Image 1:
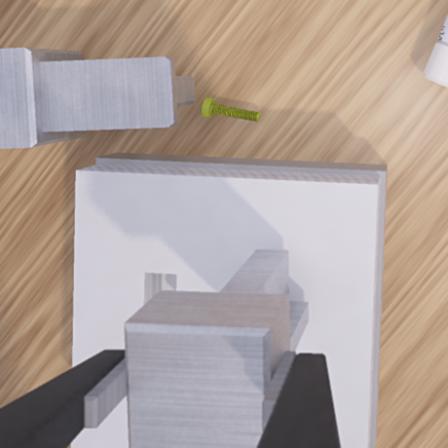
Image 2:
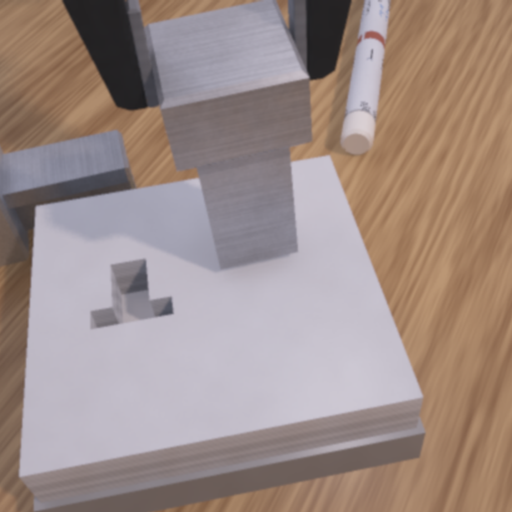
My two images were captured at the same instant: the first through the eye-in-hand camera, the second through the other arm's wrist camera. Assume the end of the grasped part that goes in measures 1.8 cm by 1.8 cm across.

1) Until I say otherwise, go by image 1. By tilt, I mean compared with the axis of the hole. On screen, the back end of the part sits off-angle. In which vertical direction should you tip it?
Up
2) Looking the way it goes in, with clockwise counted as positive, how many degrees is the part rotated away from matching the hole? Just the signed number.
-1.8
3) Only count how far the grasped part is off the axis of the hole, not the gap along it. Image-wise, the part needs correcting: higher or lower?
Lower
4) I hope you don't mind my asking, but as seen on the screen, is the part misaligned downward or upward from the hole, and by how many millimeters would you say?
Upward, 7.6 mm
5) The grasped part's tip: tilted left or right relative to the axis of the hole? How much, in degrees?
1.8° right
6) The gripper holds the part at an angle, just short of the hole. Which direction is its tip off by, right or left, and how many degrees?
Right, 1.8 degrees
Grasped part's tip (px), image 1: [274, 283]
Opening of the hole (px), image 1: [159, 308]
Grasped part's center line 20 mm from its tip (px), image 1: [249, 319]
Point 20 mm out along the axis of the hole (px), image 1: [121, 343]
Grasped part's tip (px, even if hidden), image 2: [252, 235]
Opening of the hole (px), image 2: [130, 290]
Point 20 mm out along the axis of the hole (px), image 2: [107, 226]
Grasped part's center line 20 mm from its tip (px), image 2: [241, 171]
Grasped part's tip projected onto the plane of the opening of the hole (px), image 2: [252, 240]
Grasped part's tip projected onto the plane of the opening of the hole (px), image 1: [275, 280]
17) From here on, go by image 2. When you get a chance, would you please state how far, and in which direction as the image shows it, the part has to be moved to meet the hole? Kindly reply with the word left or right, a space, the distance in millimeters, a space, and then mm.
left 30.0 mm
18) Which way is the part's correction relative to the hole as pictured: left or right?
Left
